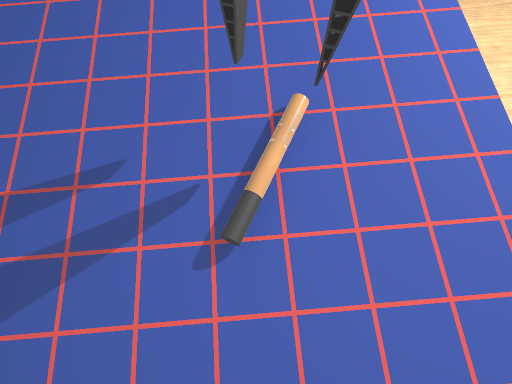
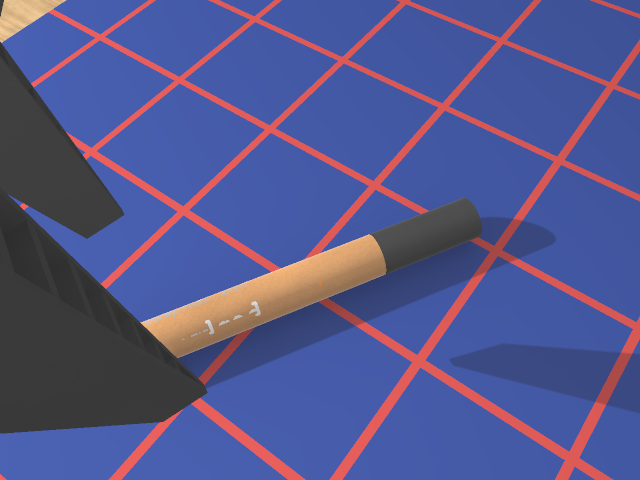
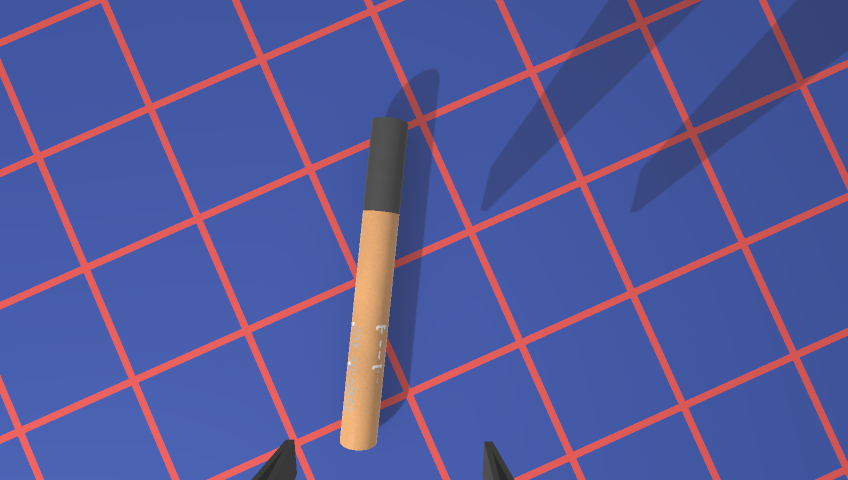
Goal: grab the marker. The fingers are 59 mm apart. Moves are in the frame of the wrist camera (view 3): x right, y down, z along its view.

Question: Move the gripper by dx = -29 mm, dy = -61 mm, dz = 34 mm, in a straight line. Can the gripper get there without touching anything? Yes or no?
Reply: Yes

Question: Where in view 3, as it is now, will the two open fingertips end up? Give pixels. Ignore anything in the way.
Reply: [249, 258] and [398, 259]

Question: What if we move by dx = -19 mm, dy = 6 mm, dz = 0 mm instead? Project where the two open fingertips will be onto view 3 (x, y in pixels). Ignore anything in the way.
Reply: [235, 476] and [423, 477]

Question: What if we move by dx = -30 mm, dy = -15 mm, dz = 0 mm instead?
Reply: [200, 410] and [388, 412]
